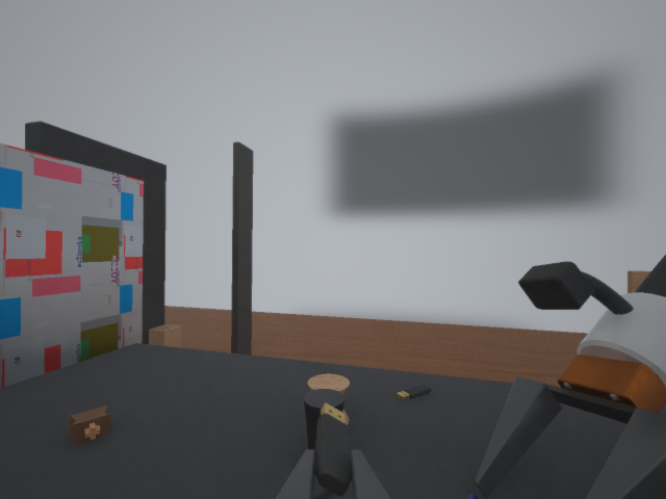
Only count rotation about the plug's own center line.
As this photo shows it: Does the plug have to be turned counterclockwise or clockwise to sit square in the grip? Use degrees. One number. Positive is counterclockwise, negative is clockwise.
30

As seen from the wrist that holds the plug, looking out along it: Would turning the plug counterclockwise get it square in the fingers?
yes

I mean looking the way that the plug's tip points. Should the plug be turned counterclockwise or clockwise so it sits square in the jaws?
counterclockwise
